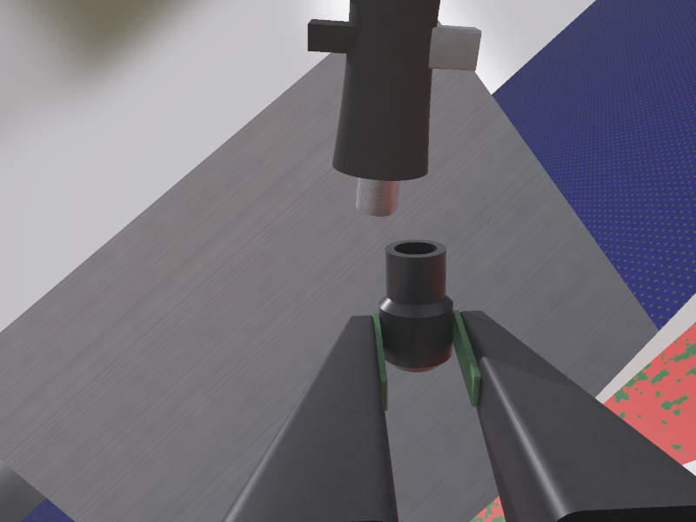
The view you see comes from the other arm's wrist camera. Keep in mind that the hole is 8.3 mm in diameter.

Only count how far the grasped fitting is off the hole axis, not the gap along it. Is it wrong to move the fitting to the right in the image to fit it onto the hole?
No
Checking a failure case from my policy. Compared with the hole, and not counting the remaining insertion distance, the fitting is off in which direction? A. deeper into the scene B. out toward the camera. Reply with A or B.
A
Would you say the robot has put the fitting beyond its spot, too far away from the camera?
Yes
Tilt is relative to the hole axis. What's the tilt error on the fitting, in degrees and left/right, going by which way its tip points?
6° left
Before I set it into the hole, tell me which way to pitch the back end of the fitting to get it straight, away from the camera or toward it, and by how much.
Away from the camera by 9°
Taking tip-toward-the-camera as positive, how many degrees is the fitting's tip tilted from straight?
-9 degrees
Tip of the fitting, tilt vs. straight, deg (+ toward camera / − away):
-9°
